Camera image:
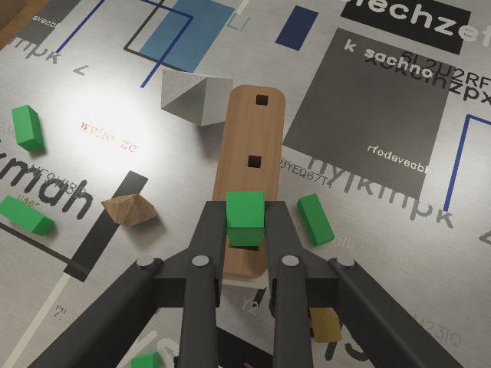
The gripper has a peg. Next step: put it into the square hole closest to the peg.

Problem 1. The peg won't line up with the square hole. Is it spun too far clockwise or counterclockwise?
It's spun 7° too far counterclockwise.

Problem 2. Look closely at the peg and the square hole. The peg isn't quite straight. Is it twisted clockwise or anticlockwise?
anticlockwise
